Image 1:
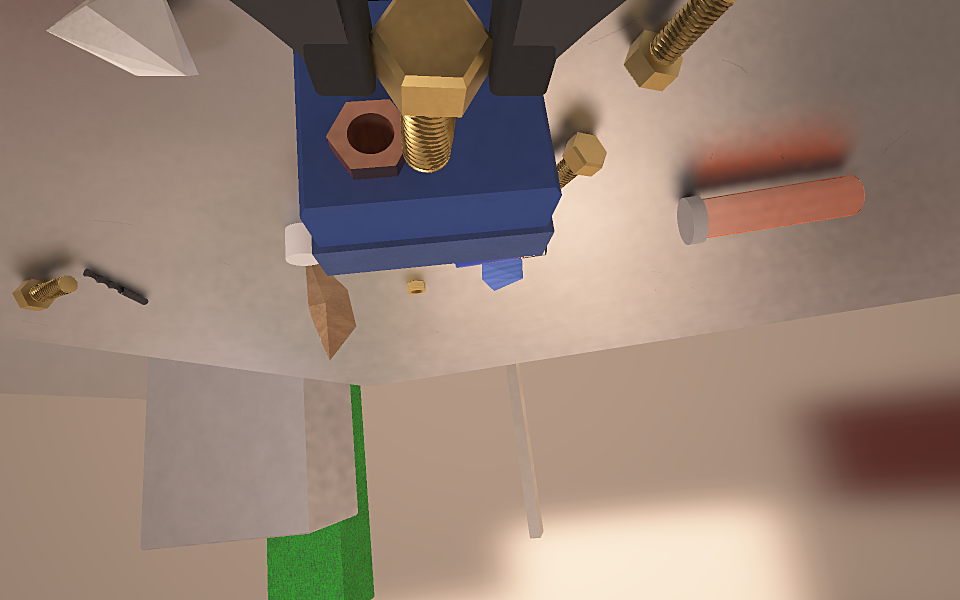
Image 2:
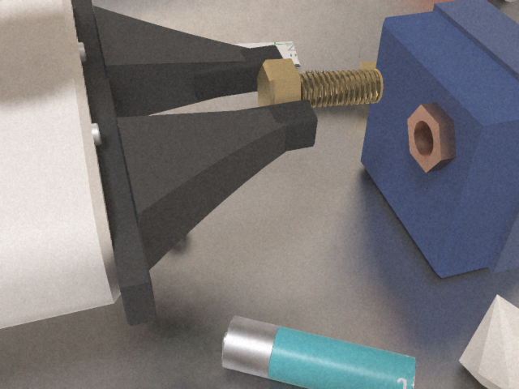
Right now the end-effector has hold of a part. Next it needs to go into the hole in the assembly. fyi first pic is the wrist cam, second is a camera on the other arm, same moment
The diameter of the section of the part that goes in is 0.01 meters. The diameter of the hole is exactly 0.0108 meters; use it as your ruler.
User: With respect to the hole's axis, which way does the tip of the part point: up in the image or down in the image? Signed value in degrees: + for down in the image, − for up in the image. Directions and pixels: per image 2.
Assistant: 5
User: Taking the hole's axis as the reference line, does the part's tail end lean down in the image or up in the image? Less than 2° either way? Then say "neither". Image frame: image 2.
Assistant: Up
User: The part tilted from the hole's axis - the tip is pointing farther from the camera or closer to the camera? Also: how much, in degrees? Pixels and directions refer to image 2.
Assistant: 0°
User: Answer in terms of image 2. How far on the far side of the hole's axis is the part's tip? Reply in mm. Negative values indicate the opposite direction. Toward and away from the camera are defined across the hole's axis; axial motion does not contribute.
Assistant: 1.5
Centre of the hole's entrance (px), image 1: (370, 133)
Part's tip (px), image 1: (426, 151)
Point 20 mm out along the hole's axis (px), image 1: (356, 72)
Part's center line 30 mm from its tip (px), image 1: (432, 49)
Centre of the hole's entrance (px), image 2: (423, 139)
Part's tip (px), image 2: (376, 85)
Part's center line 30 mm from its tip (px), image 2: (275, 92)
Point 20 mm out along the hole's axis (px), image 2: (360, 150)
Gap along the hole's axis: 11.3 mm
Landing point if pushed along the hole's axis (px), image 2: (412, 80)
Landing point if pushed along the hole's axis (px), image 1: (428, 179)
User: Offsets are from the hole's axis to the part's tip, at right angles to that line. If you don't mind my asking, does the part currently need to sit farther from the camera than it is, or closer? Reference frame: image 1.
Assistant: farther
